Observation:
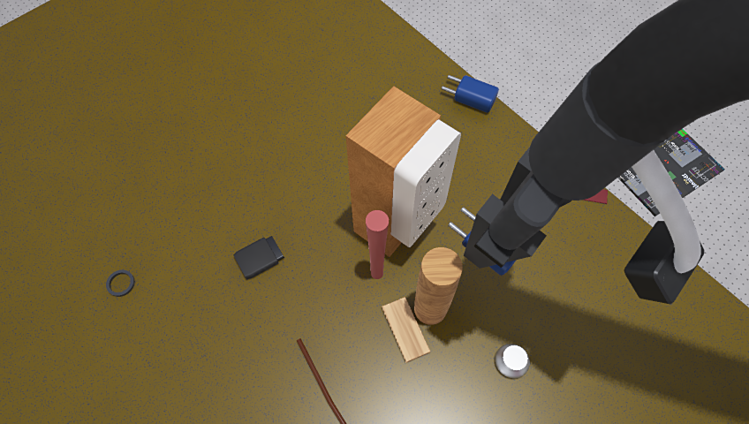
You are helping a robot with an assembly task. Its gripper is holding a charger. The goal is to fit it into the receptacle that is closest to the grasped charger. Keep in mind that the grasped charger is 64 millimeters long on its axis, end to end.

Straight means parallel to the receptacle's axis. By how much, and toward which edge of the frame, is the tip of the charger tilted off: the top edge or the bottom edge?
4° toward the top edge
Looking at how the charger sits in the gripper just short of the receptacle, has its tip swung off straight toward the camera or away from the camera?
Its tip has swung 7° toward the camera.
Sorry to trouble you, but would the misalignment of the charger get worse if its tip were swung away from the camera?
No
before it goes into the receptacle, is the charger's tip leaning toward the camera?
yes
